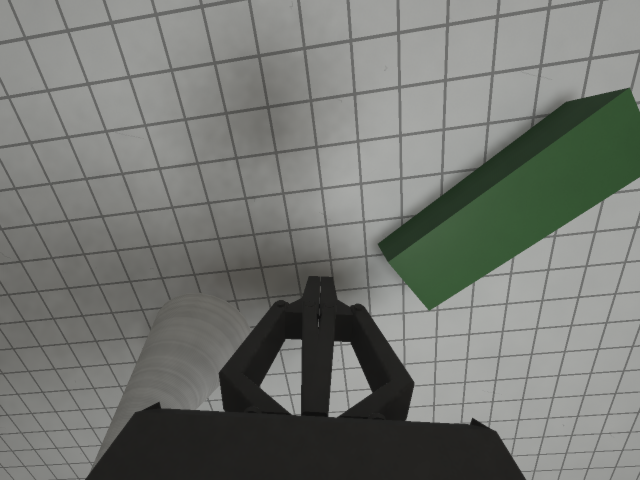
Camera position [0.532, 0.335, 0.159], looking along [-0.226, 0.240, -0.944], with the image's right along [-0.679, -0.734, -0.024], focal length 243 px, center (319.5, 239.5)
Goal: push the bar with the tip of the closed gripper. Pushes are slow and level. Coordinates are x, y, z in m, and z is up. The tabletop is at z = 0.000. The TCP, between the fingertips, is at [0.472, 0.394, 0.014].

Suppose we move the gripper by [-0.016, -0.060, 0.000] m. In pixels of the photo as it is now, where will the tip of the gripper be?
[407, 248]

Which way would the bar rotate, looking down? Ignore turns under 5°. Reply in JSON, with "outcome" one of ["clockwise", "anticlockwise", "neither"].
{"outcome": "neither"}
